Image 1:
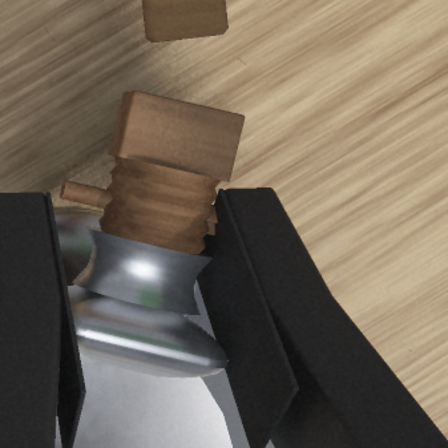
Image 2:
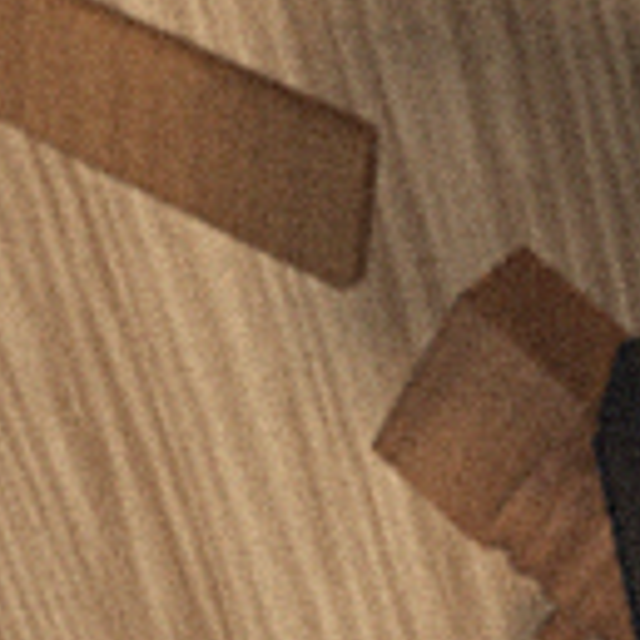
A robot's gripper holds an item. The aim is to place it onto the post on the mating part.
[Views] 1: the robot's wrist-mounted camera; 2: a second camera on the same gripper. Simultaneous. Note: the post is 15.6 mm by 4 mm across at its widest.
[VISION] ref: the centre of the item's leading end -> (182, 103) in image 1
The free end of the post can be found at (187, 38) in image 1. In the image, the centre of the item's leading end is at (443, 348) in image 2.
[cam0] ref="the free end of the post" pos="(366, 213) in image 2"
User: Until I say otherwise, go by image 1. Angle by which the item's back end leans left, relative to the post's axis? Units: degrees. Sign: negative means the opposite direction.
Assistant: 19
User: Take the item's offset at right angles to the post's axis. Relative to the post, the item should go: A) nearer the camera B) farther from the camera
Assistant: B
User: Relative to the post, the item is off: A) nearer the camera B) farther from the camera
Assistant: A
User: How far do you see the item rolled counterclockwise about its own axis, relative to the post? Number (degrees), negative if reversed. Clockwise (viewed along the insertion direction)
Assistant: 4
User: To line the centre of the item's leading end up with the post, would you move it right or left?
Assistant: Right
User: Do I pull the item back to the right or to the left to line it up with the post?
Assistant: right
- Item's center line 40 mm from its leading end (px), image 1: (131, 315)
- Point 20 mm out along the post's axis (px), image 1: (199, 143)
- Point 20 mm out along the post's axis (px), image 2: (581, 315)
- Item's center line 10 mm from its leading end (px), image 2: (542, 435)
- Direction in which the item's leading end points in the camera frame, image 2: [-0.70, -0.66, 0.28]
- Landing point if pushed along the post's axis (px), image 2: (320, 286)
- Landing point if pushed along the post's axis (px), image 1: (175, 38)
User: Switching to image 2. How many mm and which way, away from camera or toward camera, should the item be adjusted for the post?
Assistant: 1.4 mm away from the camera.
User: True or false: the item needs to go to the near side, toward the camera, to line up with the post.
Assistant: False
